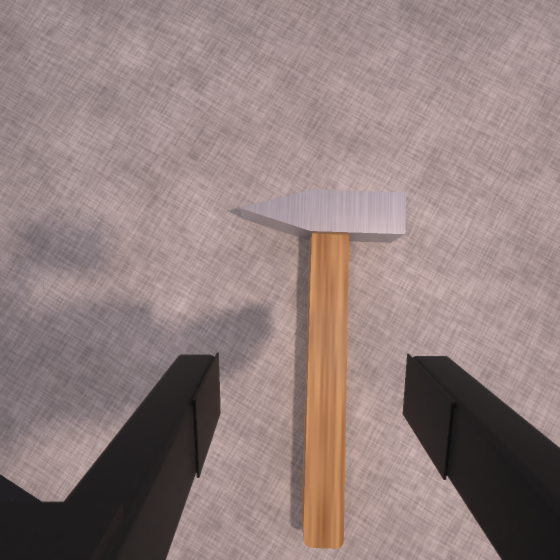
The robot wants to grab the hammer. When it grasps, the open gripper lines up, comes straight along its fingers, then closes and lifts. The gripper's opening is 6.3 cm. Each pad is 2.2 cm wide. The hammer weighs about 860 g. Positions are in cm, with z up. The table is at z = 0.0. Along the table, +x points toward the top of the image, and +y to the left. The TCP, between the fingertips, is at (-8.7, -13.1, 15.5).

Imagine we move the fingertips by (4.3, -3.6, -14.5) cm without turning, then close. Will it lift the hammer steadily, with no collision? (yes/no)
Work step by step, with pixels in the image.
Open fingertips: (300, 285) and (379, 286)
Their height above the table: 1.0 cm
Way in: clear.
The fingers overlap it by 1.8 cm from their tips.
Width at the pads: 3.0 cm
Once gripped, the pads press on it about 5° from head-on.
Weight: about 860 g
Center of mass: (333, 234)
That's more twist than the pads can resist.
Answer: no

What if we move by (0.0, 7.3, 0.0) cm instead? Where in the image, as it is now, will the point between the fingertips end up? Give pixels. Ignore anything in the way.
(100, 383)

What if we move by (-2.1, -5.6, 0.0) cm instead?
(481, 447)

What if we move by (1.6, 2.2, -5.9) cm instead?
(259, 325)
